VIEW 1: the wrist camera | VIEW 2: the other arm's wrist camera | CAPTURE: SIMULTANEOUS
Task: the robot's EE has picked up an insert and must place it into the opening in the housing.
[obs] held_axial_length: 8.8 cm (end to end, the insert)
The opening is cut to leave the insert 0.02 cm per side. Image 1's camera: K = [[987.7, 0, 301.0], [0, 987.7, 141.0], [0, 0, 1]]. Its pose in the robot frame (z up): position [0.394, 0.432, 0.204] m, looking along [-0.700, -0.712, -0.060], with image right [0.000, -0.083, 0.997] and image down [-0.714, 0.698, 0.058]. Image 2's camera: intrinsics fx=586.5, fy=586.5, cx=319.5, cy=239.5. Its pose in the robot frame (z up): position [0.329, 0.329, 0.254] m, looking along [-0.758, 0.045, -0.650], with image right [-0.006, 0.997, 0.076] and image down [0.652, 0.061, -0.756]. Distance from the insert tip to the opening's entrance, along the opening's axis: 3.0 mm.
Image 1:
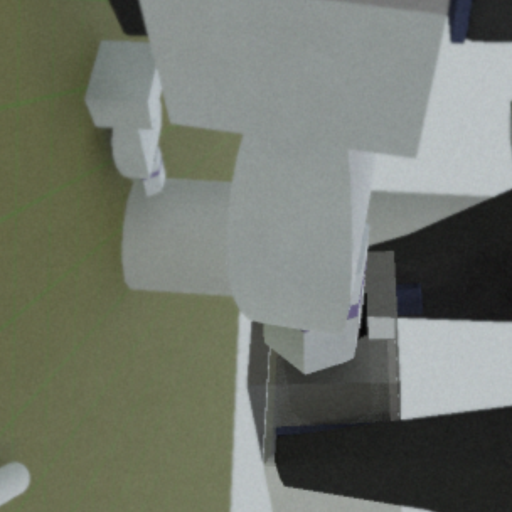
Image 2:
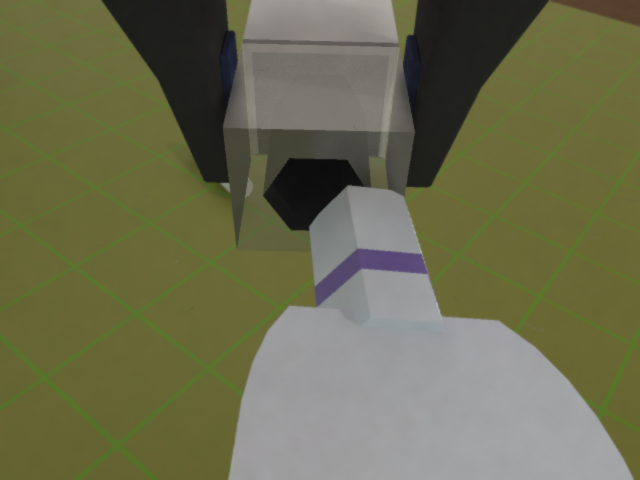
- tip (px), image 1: (313, 338)
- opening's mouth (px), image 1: (324, 314)
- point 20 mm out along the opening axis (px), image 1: (316, 238)
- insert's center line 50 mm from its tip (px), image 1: (317, 136)
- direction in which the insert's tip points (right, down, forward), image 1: [0.00, 0.66, 0.75]
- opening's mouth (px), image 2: (317, 196)
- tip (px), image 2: (361, 217)
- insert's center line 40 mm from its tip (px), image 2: (410, 459)
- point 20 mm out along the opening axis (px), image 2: (315, 296)
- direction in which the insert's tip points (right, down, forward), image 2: [-0.07, -0.65, 0.76]
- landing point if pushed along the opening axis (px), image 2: (360, 205)
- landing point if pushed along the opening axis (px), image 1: (314, 348)
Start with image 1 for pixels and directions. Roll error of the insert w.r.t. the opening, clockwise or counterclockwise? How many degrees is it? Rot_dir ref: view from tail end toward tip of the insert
clockwise, 9 degrees
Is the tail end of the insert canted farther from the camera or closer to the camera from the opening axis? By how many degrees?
closer, 5 degrees
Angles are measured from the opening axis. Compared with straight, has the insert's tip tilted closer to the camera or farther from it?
Farther from the camera.
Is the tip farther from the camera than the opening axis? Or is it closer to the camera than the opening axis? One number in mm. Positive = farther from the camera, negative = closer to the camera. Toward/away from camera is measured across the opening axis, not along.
-7
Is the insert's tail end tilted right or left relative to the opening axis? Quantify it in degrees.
right, 4 degrees
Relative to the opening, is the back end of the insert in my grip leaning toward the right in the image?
Yes
